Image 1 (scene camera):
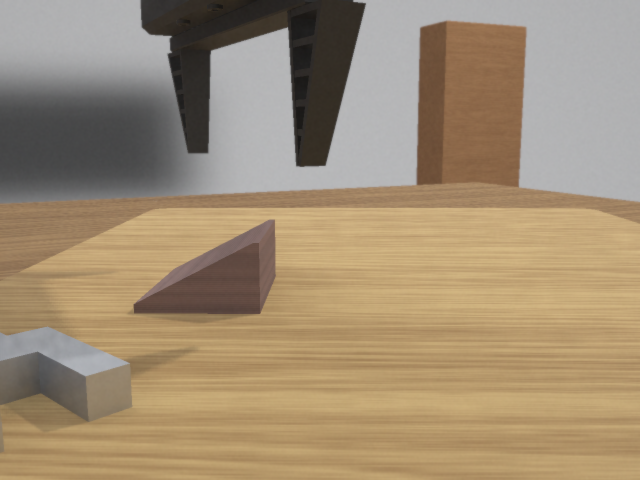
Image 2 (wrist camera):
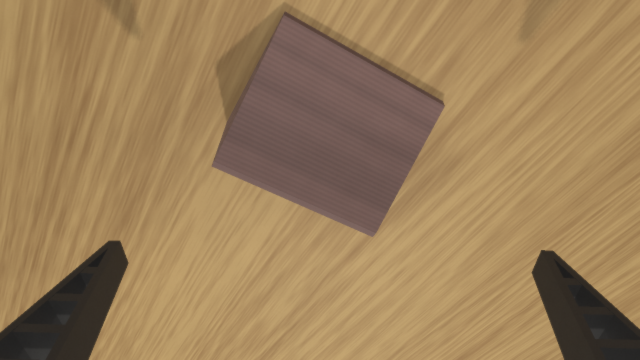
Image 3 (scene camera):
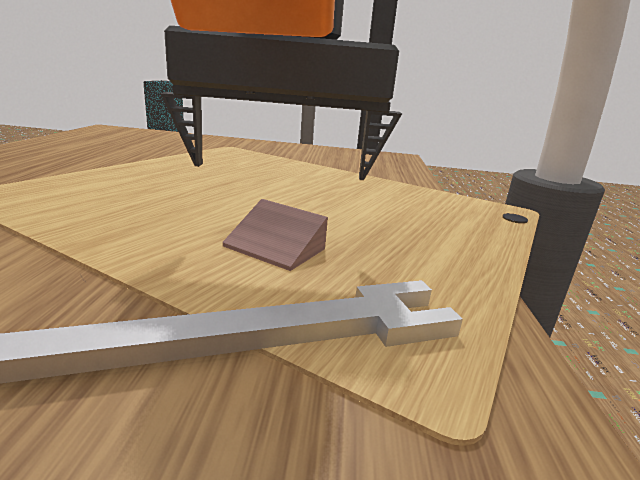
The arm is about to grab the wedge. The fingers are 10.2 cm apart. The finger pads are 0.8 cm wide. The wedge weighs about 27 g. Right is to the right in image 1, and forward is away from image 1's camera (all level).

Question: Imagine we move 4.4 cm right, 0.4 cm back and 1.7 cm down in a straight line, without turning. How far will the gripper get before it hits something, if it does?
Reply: All the way
